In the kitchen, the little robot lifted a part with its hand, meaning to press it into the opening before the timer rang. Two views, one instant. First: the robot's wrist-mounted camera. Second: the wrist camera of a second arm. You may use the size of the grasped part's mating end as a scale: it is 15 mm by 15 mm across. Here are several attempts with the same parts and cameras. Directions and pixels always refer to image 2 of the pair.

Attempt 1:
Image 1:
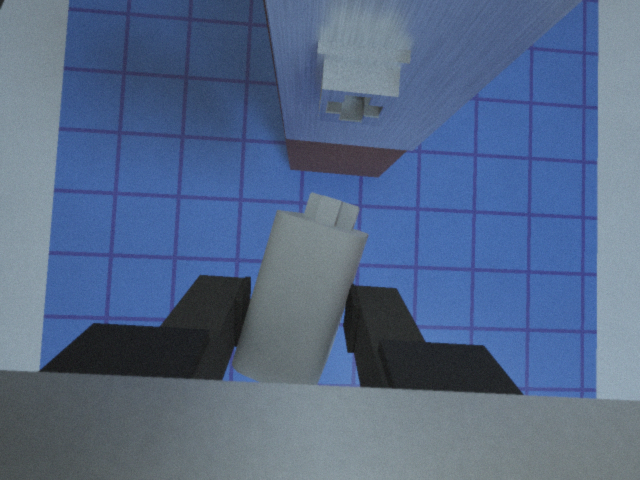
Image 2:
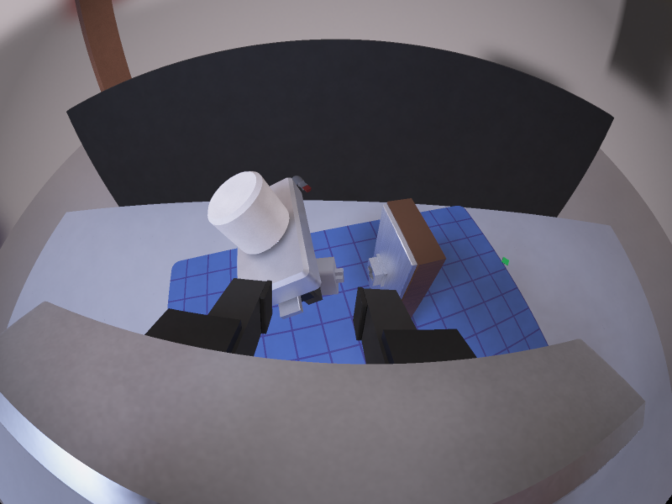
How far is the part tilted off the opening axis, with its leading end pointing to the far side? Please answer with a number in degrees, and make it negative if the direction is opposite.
-14
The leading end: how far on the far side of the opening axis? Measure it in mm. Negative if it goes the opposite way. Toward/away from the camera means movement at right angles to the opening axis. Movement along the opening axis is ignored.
2.2
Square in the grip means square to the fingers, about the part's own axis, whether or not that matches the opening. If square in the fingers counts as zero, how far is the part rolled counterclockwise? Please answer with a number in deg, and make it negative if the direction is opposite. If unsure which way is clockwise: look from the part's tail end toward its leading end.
15
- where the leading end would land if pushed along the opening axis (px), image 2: (369, 269)

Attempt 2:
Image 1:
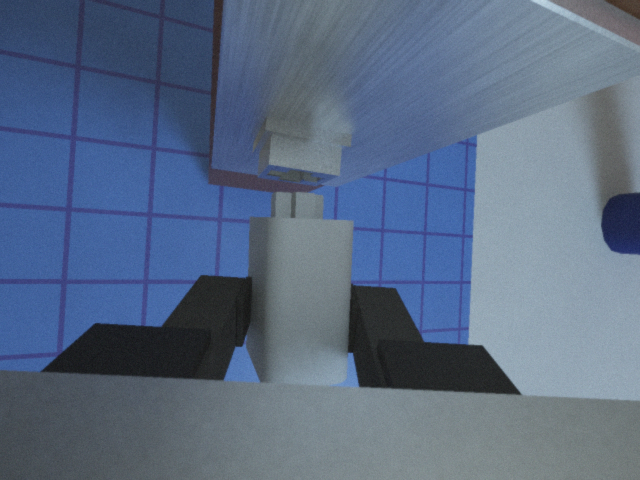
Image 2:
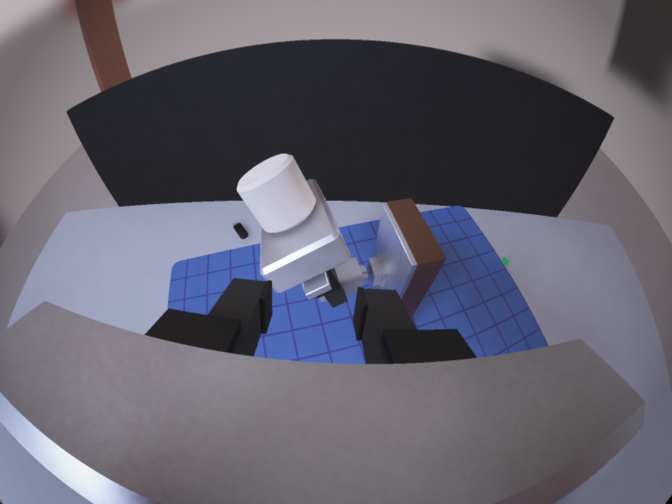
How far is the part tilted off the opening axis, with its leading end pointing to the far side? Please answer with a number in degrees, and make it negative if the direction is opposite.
-1
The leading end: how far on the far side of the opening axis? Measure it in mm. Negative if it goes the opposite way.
-2.8
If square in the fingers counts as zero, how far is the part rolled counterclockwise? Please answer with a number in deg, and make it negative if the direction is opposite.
-19
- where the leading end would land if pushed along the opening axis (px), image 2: (370, 271)

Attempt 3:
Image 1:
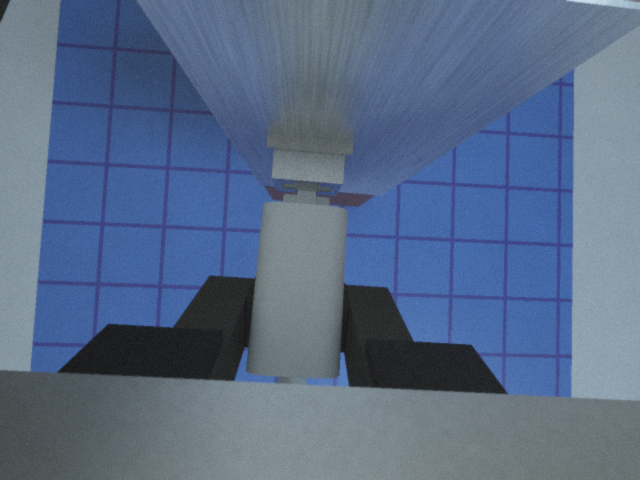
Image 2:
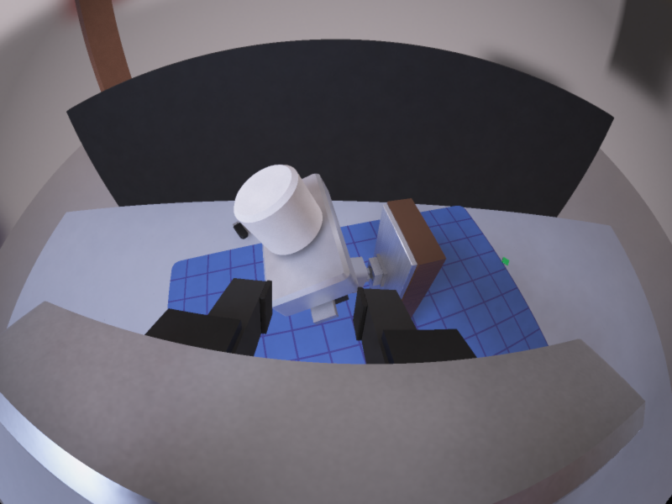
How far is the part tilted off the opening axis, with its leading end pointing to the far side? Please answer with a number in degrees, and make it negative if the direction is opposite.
8
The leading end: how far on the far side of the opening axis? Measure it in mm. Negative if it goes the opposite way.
1.5
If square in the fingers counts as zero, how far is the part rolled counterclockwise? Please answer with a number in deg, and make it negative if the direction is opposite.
0
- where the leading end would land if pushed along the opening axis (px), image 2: (370, 273)

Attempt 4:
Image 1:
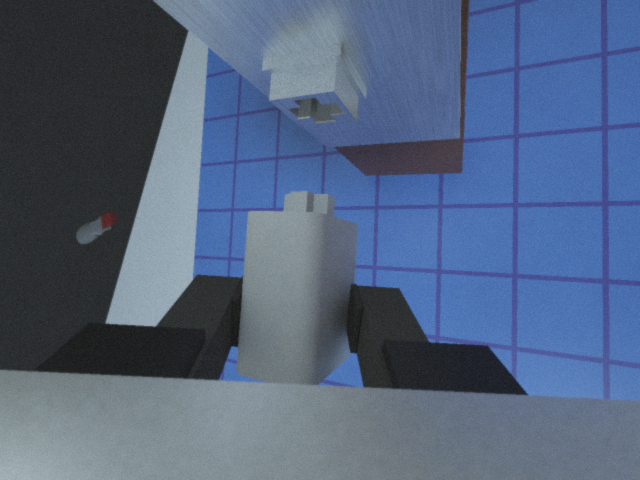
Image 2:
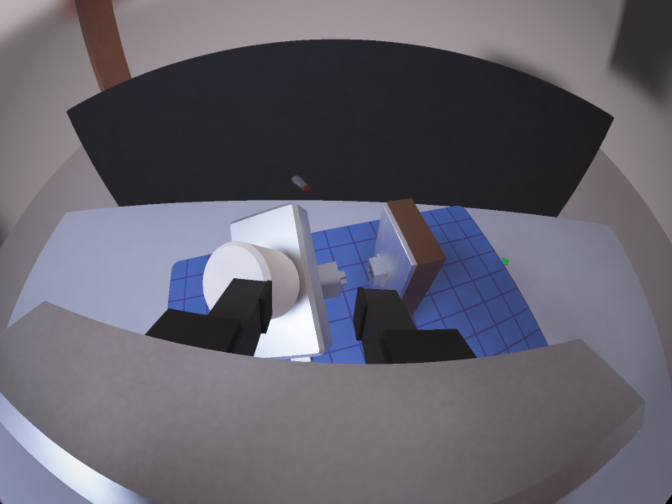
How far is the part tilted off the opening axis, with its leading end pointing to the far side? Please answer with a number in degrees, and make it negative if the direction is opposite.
0
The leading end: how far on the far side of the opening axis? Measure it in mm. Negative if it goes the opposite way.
0.6
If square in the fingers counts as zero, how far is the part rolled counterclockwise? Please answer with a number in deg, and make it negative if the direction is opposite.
27
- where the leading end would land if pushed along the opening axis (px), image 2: (370, 272)

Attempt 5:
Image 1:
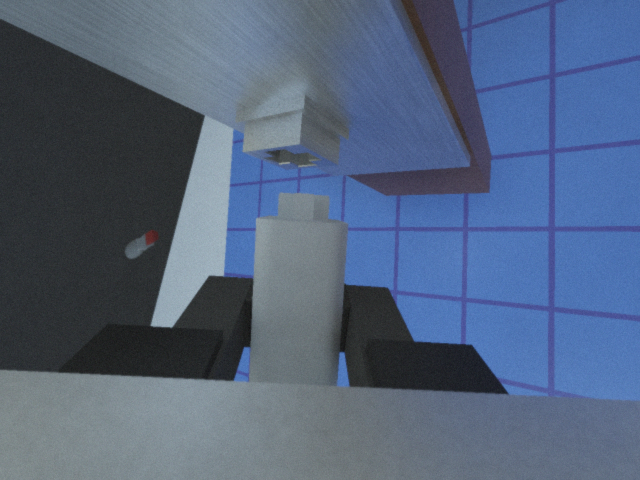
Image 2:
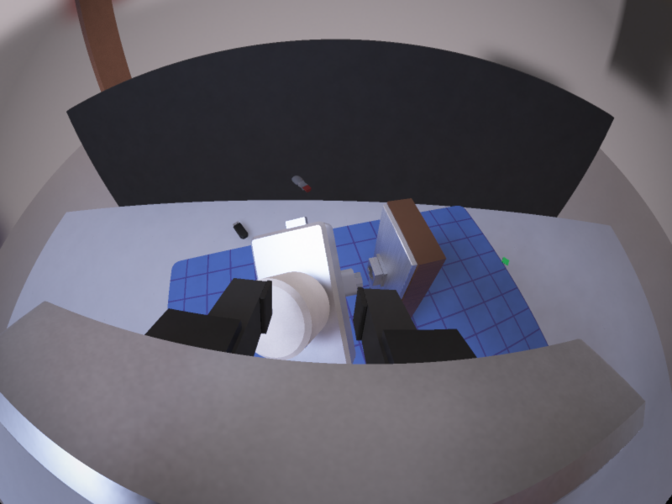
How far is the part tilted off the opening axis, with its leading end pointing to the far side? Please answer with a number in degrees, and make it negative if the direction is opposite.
-7
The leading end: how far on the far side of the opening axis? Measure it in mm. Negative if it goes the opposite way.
-1.3
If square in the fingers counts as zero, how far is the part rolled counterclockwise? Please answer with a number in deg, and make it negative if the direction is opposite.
0
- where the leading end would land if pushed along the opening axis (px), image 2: (371, 277)
